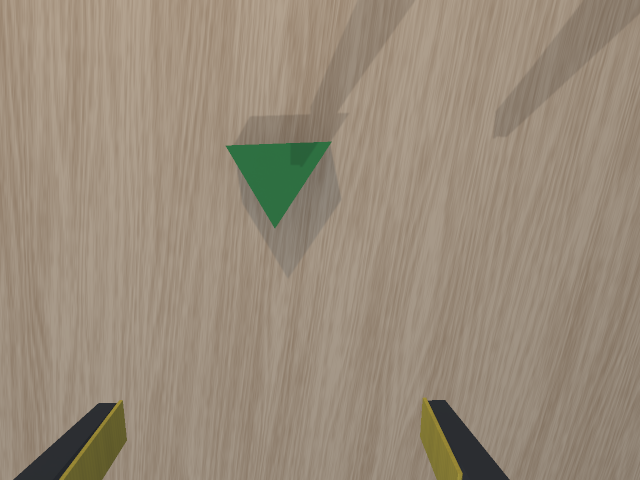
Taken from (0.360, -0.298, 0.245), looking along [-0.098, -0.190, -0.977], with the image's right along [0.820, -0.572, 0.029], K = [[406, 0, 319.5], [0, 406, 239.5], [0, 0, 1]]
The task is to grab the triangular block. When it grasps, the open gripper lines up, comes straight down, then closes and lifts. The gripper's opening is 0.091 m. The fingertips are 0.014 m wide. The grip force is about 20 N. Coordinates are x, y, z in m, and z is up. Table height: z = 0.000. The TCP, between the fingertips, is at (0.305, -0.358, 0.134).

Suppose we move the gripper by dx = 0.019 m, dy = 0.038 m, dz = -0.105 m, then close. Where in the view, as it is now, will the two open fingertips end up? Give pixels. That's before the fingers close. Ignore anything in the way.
(191, 223) and (361, 224)

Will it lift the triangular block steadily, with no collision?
No
